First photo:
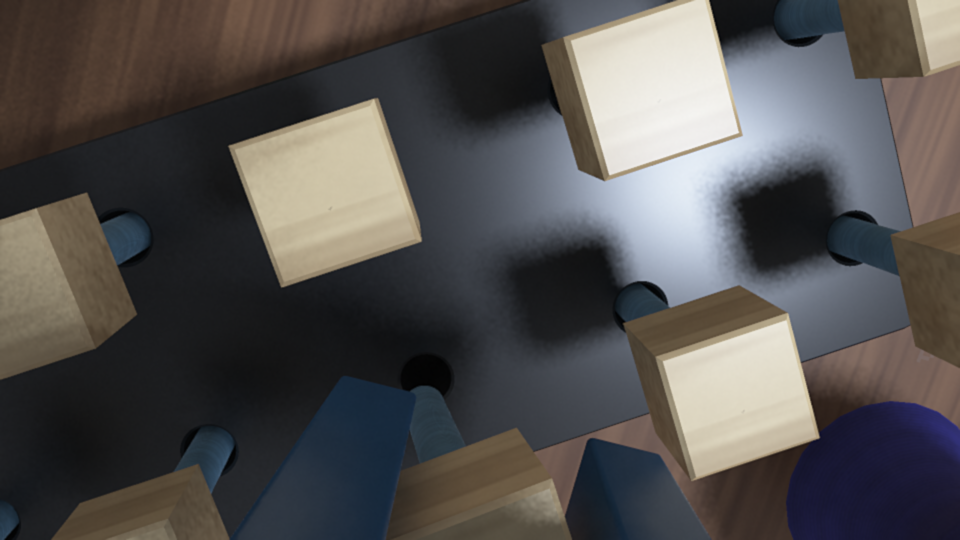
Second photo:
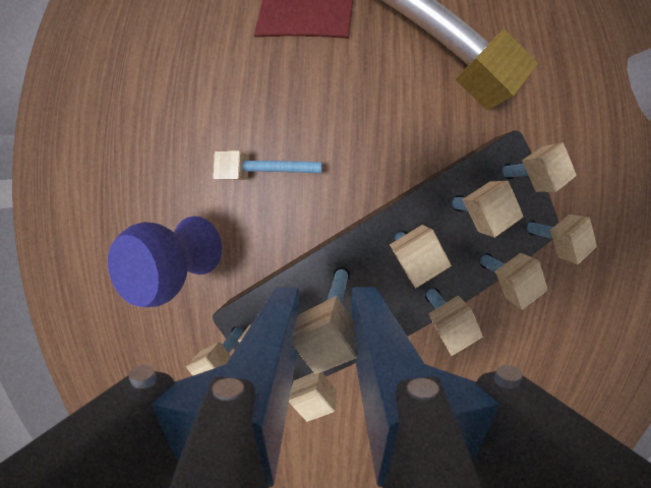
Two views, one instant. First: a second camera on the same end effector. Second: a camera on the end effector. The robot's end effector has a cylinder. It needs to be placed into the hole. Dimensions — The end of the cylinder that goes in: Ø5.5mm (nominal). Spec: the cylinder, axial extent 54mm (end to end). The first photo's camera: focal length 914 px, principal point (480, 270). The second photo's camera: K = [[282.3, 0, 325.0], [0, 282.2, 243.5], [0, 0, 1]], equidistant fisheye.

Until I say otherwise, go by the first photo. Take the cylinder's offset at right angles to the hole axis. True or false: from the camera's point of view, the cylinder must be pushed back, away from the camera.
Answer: False

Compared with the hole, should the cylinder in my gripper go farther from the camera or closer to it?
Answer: It should go closer to the camera.
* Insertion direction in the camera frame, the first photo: [-0.08, -0.19, 0.98]
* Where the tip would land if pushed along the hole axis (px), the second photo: (341, 271)

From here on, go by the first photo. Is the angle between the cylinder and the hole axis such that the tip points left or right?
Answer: Left

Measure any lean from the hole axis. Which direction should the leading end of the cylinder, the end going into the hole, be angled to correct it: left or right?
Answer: right
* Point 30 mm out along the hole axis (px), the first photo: (432, 464)
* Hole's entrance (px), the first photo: (426, 379)

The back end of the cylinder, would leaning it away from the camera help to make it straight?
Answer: Yes
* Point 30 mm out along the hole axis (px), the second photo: (339, 299)
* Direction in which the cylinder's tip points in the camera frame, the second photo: [0.14, -0.26, 0.95]
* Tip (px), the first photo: (423, 405)
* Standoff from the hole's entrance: 6 mm
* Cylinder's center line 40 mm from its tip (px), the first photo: (469, 522)
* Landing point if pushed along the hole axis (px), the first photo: (423, 391)
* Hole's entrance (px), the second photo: (341, 275)
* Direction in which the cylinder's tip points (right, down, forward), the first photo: [-0.16, -0.12, 0.98]
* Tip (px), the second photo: (341, 275)
